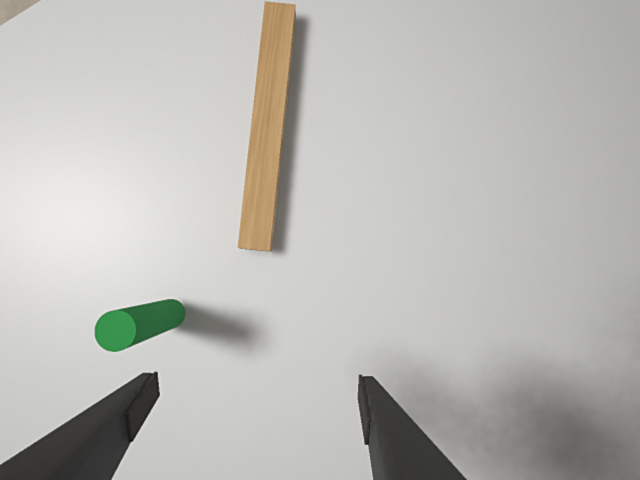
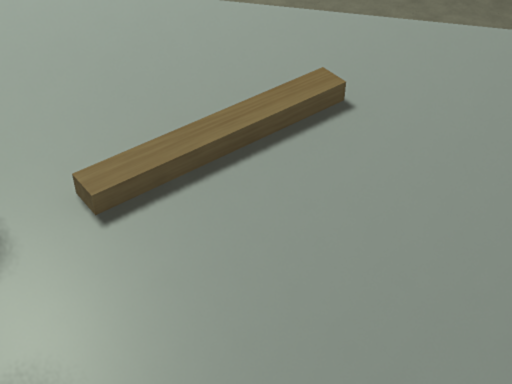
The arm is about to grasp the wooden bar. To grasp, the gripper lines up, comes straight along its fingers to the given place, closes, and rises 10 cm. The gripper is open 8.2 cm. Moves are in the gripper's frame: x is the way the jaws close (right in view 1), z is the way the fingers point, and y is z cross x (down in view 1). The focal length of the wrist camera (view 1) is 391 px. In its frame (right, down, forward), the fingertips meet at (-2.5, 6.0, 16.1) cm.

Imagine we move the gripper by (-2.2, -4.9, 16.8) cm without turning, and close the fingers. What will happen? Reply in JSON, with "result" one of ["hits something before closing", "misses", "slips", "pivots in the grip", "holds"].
{"result": "holds"}
